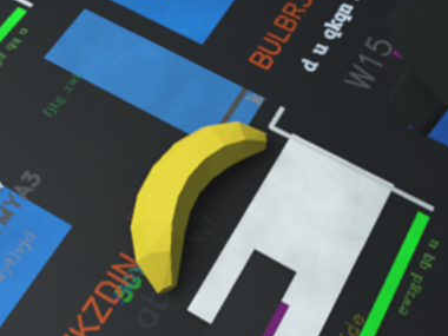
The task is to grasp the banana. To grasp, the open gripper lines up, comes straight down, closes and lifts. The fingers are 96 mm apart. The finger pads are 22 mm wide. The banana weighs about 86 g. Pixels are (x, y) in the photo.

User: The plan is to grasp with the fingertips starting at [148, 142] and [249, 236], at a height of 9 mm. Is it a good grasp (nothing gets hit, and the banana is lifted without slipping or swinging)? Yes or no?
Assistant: Yes
